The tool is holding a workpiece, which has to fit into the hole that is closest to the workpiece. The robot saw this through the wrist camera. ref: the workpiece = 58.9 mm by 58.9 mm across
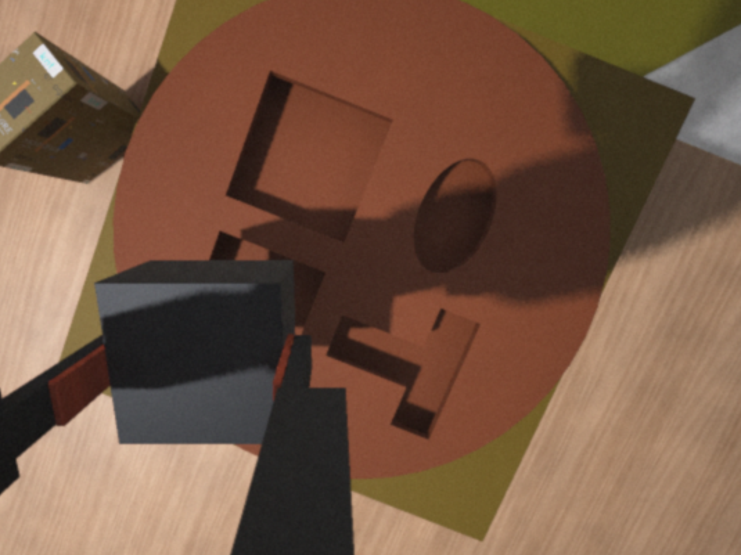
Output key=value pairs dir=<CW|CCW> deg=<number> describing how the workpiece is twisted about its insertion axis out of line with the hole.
dir=CCW deg=21
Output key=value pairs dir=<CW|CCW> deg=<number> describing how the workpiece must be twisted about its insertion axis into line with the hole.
dir=CW deg=21
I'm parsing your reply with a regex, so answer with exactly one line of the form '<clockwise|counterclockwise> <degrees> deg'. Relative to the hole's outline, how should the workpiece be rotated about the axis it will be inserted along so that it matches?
clockwise 21 deg
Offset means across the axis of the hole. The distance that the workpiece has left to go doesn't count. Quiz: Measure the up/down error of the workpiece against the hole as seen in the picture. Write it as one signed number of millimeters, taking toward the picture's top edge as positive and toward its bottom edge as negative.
-3 mm
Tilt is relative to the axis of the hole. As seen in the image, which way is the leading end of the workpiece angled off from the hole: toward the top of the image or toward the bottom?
top
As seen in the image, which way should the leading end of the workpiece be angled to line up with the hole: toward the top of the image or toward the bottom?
bottom
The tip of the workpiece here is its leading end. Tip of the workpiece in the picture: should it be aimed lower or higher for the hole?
lower
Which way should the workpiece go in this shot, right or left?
It should go right.
